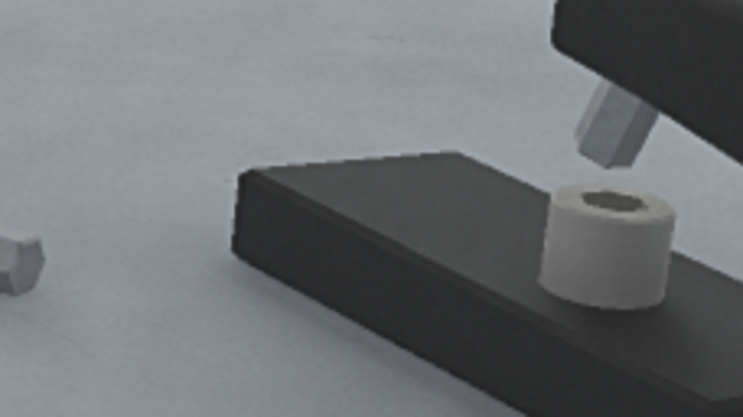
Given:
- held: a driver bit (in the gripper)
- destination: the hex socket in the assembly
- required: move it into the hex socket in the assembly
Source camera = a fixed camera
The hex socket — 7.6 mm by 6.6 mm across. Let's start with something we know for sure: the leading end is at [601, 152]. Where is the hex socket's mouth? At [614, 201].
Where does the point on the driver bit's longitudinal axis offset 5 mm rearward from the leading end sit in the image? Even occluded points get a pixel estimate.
[621, 113]

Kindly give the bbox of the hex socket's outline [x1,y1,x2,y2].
[580, 191, 648, 212]

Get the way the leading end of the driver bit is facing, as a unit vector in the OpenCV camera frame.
[-0.41, 0.78, 0.47]

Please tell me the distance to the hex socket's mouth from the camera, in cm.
30.9 cm

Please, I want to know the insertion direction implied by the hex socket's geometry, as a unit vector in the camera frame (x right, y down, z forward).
[-0.13, 0.95, 0.27]

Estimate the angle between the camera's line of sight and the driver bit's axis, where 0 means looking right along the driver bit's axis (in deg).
62.7°

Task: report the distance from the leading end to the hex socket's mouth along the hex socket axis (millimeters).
4.8 mm

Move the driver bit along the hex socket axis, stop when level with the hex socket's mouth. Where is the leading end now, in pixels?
[594, 198]

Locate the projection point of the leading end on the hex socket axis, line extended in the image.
[620, 156]

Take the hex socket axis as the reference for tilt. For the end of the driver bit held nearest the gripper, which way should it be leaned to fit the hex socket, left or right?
left

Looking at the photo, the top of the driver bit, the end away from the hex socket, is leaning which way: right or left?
right

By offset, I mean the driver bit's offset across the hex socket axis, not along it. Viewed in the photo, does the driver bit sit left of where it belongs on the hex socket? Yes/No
Yes

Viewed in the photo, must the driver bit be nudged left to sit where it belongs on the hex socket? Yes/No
No

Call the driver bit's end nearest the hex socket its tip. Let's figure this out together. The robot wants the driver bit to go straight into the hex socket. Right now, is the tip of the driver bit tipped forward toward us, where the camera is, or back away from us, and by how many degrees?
Back away from us, 13.9 degrees.
